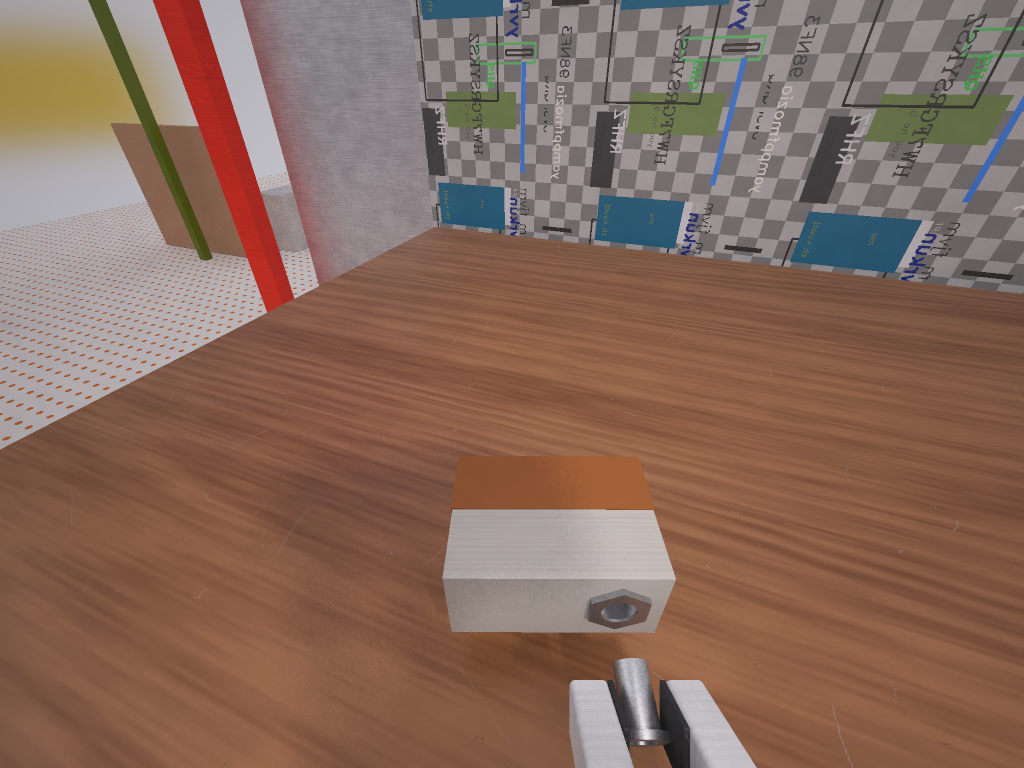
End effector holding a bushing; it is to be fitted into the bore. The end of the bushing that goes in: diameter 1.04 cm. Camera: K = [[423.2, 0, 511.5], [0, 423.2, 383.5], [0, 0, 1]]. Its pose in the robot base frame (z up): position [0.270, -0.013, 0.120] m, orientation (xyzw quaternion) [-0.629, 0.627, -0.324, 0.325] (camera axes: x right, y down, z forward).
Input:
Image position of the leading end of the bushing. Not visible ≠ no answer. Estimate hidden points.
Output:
x=630, y=662
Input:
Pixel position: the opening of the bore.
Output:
x=619, y=613
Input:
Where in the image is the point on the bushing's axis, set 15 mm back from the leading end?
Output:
x=641, y=727
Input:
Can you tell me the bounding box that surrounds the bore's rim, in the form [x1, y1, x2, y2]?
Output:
[602, 604, 636, 621]
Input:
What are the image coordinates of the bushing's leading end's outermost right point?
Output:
x=647, y=661
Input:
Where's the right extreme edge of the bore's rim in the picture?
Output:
x=636, y=611
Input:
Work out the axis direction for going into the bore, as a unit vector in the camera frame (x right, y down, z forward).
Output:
[0.00, -0.58, 0.82]
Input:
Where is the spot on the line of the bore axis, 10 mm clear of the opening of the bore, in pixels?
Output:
x=626, y=647
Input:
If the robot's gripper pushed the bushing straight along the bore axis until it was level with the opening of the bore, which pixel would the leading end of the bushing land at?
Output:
x=620, y=617
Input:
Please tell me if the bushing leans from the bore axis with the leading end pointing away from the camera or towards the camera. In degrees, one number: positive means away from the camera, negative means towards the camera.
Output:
-7.7
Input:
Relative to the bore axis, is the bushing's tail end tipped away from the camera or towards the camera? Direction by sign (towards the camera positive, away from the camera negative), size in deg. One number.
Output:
-7.7
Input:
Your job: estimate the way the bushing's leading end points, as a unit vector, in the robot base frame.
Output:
[0.99, 0.00, 0.14]
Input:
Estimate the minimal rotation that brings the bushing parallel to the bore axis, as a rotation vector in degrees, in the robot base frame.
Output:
[0, 8, 0]
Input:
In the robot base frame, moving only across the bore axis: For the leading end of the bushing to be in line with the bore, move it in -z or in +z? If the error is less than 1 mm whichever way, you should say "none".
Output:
+z
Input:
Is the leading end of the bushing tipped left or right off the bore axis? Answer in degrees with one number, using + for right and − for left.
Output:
1.9
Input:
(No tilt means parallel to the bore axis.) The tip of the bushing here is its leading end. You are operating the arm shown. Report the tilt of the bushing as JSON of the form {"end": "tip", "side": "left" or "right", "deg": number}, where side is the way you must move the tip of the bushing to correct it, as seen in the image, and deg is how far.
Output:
{"end": "tip", "side": "left", "deg": 1.9}
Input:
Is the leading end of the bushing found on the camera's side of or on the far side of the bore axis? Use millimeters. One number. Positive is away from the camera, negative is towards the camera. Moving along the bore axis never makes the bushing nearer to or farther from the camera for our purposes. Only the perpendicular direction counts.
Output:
2.8
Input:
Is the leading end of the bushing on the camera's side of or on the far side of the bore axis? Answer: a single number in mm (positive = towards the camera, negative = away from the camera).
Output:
-2.8
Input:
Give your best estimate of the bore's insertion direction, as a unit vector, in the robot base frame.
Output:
[1.00, 0.00, 0.00]
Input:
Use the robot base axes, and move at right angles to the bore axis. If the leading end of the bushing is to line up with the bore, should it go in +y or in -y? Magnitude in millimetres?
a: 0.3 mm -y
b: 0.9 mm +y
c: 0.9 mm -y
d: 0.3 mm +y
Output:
b
